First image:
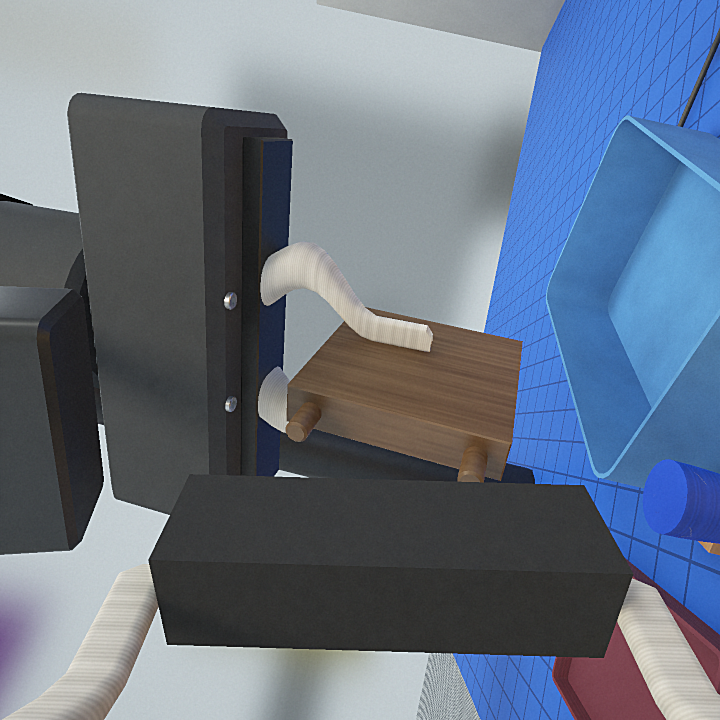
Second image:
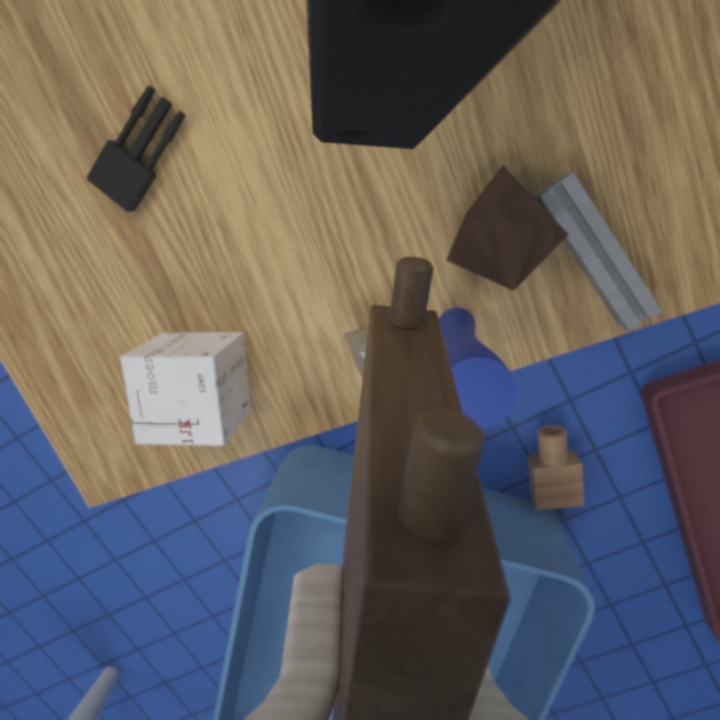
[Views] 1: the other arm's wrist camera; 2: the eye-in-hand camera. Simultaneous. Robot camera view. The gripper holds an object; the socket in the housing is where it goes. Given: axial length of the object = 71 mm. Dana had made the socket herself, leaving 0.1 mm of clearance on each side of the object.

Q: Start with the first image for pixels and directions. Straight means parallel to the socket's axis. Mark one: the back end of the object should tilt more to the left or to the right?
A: left
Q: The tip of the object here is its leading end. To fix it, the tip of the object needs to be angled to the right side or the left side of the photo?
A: It needs to be angled to the right side.
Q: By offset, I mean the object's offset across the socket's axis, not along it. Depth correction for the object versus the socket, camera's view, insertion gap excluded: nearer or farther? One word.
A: nearer
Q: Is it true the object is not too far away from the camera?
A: No
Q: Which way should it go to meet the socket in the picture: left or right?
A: Right
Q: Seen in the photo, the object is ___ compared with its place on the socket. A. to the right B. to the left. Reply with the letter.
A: B
